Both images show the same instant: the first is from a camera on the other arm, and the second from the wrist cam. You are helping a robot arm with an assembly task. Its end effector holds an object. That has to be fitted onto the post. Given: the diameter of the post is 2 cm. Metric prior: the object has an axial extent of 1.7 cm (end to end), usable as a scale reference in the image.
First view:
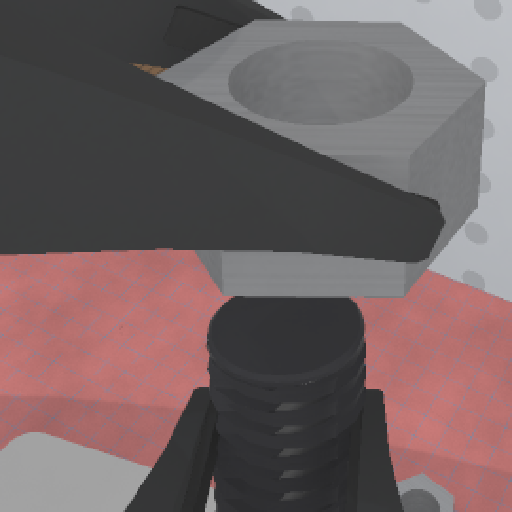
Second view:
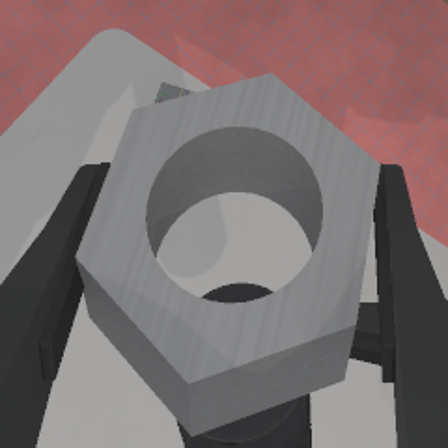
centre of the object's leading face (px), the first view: (321, 207)
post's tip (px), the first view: (286, 323)
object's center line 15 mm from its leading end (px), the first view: (321, 94)
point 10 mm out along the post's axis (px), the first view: (284, 252)
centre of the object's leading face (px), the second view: (234, 271)
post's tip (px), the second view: (237, 356)
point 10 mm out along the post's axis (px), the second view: (232, 326)
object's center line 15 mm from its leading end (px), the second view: (235, 216)
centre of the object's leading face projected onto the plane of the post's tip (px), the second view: (241, 320)
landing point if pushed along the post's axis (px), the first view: (323, 320)

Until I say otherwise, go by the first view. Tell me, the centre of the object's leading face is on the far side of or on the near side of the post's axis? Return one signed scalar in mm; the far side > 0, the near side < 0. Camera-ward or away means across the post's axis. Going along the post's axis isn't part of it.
0.2

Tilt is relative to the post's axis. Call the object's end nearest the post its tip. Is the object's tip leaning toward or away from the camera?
It's leaning away from the camera.

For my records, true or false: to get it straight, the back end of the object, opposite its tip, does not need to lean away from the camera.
False

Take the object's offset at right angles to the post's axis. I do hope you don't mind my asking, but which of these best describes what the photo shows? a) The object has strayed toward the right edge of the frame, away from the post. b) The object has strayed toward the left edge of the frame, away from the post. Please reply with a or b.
a

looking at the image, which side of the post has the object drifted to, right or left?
right
